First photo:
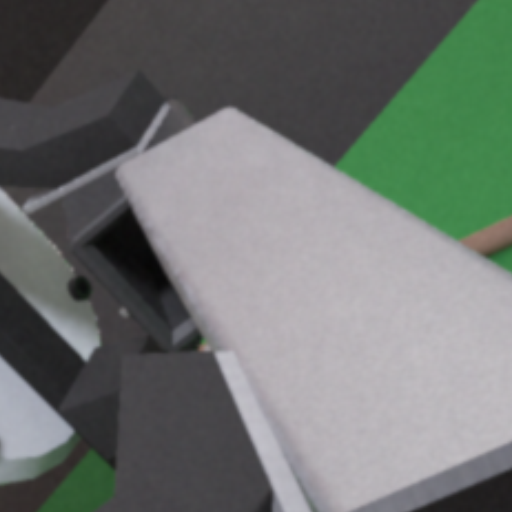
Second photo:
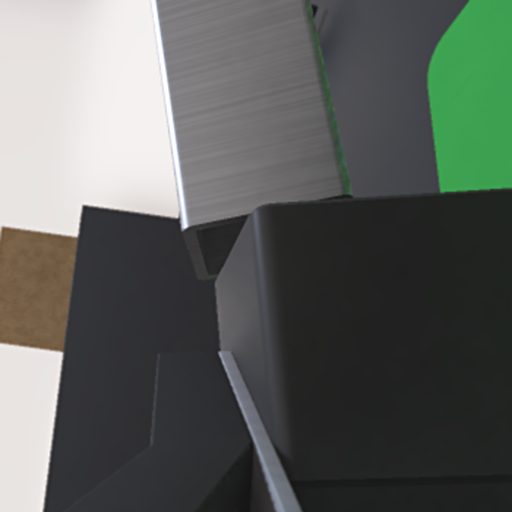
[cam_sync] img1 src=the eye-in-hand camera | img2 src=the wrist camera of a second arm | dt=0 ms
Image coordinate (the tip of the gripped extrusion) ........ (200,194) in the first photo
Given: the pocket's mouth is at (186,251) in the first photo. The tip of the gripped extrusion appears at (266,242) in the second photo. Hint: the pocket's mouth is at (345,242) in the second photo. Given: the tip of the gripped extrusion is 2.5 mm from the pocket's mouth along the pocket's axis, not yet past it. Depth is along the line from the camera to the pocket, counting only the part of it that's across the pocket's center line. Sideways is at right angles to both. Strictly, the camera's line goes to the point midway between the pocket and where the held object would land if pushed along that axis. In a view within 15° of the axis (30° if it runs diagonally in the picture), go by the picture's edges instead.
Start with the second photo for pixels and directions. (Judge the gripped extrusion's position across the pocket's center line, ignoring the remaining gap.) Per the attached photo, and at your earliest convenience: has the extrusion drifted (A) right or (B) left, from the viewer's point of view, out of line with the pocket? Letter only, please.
B
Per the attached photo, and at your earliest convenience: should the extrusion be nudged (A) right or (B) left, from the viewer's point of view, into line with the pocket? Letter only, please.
A
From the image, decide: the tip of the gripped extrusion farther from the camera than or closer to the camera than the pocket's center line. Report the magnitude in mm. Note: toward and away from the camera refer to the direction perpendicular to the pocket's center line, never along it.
Farther, 4 mm
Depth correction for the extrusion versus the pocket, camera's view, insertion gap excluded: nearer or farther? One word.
nearer
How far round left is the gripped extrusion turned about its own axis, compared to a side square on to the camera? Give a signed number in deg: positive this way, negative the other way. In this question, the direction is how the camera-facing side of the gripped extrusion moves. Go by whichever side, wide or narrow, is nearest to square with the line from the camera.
-3
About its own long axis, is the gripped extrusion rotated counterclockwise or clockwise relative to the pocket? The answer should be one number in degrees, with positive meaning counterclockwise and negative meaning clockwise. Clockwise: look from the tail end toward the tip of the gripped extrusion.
-13
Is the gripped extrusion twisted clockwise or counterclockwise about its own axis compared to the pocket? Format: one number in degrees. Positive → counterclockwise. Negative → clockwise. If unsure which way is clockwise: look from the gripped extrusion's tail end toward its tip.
-13
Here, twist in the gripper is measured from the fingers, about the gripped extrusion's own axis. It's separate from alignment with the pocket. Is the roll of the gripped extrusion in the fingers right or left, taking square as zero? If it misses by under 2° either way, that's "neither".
Right
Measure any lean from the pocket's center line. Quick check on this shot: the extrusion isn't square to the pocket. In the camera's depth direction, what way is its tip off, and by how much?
Toward the camera, 3°
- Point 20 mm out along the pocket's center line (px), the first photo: (217,318)
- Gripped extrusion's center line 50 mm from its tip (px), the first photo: (343,349)
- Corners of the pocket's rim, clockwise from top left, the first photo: (93,247), (198,161), (279,255), (174,334)
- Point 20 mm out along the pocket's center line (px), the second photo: (320,46)
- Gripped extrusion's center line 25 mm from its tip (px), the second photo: (229,35)
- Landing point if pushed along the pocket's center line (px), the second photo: (268,266)
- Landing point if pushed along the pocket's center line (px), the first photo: (196,187)
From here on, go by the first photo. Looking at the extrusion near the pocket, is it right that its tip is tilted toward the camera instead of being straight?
No
